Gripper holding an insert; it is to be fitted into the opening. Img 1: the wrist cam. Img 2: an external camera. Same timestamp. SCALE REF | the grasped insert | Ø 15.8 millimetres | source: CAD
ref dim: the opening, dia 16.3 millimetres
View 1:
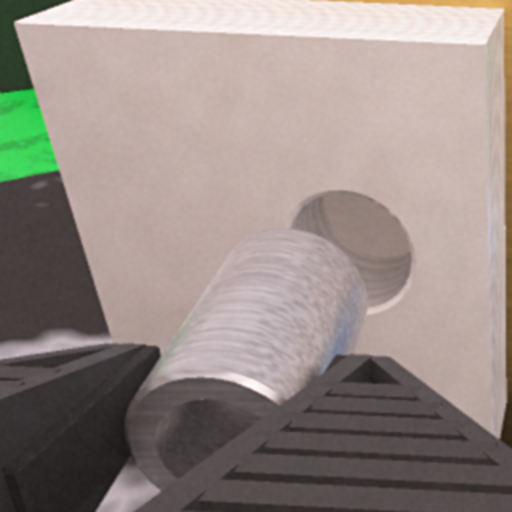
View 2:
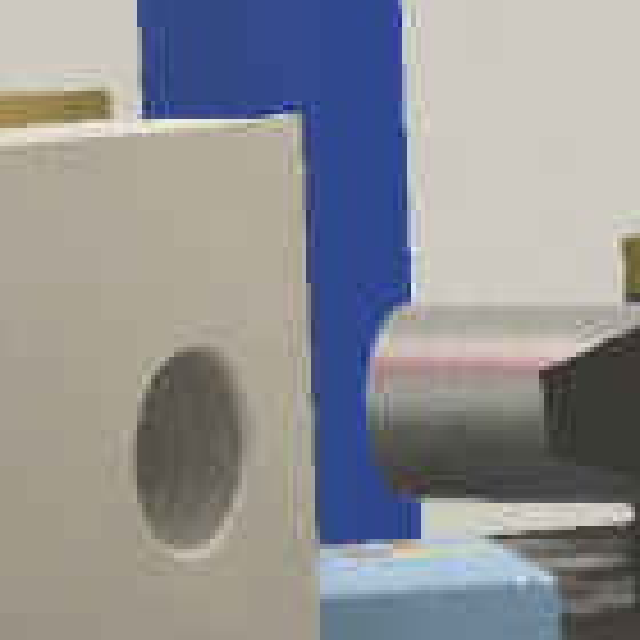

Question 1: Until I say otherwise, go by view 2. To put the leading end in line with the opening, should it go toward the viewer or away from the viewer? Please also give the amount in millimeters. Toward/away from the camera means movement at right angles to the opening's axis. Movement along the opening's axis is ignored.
1 mm away
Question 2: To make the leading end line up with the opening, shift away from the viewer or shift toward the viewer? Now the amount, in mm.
1 mm away
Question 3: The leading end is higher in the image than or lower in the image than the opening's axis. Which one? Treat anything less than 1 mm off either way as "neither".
higher
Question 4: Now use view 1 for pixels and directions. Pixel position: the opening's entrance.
(349, 255)
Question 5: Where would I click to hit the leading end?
(295, 296)
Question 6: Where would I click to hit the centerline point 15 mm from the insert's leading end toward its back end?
(260, 368)
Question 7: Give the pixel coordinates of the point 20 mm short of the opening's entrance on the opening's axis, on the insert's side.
(305, 328)
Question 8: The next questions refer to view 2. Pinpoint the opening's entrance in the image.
(194, 452)
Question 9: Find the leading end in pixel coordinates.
(409, 401)
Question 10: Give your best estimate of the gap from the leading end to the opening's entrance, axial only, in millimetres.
21
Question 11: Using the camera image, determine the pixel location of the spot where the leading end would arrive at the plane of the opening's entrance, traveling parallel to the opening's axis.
(190, 399)
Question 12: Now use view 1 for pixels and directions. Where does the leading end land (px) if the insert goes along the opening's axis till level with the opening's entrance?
(342, 223)
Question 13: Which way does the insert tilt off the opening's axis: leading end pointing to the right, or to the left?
left
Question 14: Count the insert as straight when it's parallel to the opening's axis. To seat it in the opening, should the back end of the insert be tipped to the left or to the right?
left
